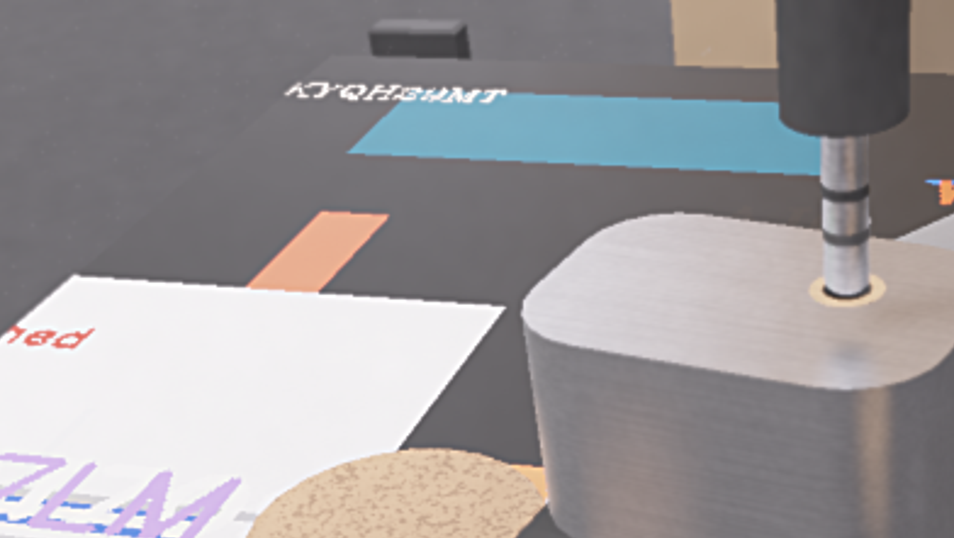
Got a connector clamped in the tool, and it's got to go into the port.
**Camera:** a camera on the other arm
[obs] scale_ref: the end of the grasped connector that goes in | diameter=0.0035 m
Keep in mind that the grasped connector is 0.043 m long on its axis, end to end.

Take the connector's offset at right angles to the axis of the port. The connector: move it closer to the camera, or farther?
Farther
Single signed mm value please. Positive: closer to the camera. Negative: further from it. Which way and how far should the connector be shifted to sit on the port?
-5.2
